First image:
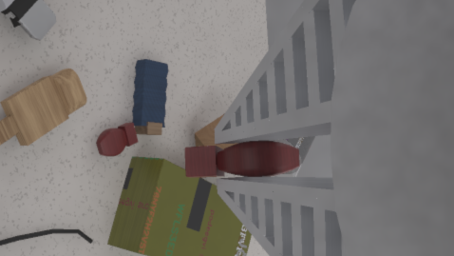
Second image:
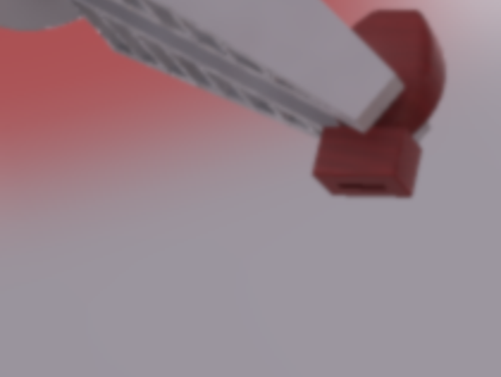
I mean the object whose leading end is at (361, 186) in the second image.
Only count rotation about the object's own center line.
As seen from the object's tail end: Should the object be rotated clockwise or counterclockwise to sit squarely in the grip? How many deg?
Counterclockwise, 3°

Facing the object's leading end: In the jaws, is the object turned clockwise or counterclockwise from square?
Counterclockwise

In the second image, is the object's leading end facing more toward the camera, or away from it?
Toward
